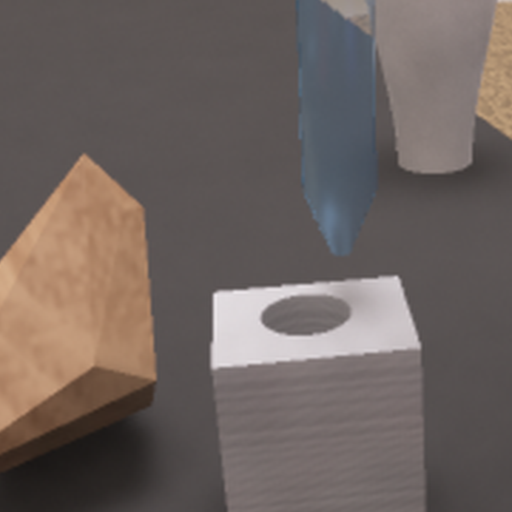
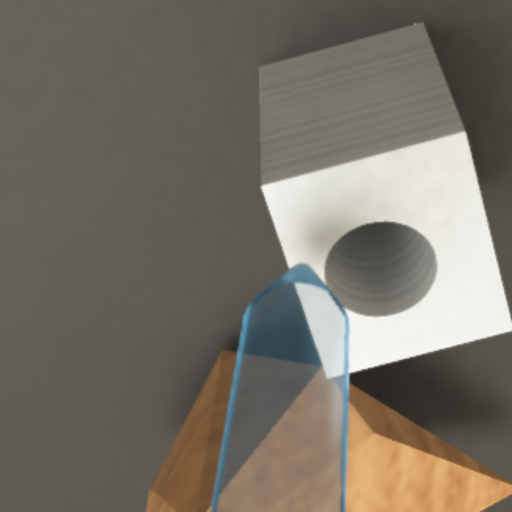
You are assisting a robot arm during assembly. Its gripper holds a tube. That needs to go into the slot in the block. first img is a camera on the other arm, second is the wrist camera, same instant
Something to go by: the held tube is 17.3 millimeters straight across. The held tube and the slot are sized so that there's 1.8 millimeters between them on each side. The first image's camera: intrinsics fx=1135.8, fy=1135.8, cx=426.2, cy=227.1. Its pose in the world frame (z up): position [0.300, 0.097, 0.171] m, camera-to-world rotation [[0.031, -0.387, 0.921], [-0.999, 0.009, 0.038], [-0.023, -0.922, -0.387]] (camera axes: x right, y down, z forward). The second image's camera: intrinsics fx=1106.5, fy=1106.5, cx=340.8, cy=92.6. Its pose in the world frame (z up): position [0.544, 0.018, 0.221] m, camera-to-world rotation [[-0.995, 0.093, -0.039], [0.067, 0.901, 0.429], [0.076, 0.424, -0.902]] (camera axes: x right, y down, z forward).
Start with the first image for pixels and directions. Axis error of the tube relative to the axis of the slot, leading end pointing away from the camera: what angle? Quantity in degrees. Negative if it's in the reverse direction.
-5
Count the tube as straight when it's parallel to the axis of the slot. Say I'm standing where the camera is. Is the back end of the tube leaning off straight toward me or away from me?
Away
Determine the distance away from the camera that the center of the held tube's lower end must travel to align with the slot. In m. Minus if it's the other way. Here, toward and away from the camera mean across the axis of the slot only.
-0.0132
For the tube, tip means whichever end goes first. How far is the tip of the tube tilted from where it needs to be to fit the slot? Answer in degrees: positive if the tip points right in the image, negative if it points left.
-2°
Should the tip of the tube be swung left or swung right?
It should be swung right.
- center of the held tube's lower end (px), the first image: (341, 252)
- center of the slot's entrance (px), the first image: (306, 314)
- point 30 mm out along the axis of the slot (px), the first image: (297, 192)
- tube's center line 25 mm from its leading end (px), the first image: (338, 150)
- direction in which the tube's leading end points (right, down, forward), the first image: [0.00, 0.95, 0.30]
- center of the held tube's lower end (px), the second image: (301, 273)
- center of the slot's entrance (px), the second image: (380, 270)
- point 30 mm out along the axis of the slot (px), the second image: (401, 377)
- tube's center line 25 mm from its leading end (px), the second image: (292, 365)
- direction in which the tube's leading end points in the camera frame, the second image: [0.02, -0.41, 0.91]
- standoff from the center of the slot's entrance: 0.0089 m
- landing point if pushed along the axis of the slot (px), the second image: (299, 245)
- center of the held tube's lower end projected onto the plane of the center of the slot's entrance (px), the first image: (343, 286)
